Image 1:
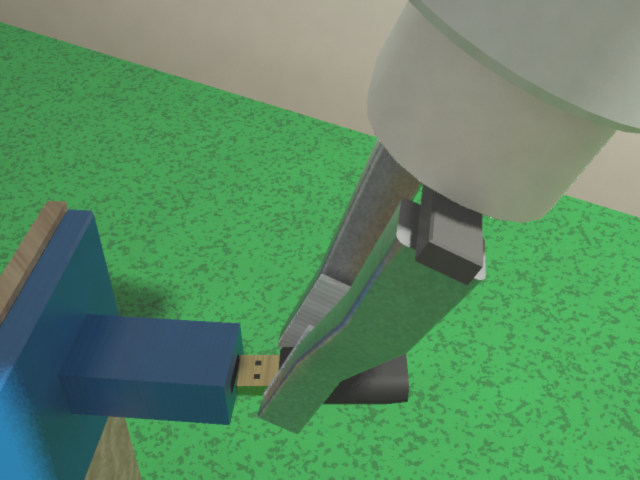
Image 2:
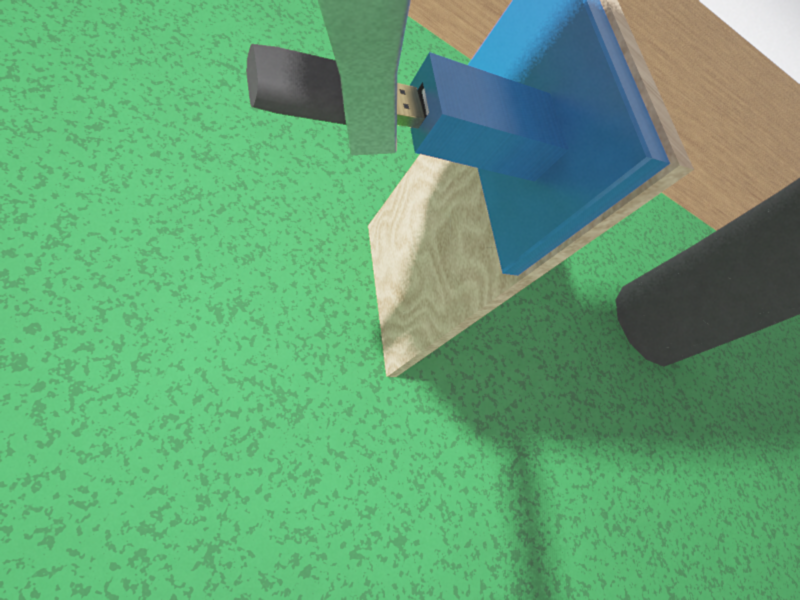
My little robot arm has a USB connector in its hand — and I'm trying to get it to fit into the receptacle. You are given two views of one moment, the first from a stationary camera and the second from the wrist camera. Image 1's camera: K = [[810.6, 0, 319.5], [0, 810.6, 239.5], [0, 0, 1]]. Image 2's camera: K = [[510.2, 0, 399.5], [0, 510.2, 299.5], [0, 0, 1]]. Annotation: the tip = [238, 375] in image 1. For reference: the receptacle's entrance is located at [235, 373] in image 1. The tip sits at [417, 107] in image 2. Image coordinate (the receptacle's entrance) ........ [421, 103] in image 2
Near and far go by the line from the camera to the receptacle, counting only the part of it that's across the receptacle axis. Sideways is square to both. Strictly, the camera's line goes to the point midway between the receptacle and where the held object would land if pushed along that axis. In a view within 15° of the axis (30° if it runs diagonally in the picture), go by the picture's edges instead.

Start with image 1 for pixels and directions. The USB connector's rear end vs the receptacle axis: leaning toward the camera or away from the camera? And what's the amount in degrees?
away, 4°

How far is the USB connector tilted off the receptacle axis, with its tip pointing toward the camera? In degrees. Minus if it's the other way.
4

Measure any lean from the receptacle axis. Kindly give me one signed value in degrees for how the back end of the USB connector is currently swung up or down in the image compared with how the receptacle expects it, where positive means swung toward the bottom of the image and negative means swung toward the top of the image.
-4°

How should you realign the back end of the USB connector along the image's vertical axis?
Tilt it down

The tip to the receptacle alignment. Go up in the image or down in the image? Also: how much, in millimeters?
up, 0.4 mm

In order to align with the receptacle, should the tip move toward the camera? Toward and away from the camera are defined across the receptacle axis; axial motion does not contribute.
yes

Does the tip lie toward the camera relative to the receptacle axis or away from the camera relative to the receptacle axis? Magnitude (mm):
away, 1.6 mm
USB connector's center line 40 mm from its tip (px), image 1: [376, 375]
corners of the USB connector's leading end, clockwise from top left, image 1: [239, 354], [240, 365], [237, 396], [235, 385]
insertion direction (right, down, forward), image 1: [-0.99, -0.05, 0.10]
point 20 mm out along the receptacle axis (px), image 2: [359, 85]
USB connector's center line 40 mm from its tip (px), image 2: [285, 82]
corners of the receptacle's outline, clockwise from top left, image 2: [422, 81], [429, 113], [420, 125], [415, 93]
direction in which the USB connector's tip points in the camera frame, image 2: [0.88, -0.01, 0.48]
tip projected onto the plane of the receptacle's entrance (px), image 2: [419, 108]
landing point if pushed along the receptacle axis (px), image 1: [236, 375]

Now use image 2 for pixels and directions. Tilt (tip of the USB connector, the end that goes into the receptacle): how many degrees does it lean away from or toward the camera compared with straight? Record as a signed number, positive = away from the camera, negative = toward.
4°

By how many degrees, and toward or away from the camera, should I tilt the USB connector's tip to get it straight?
4 degrees, toward the camera.
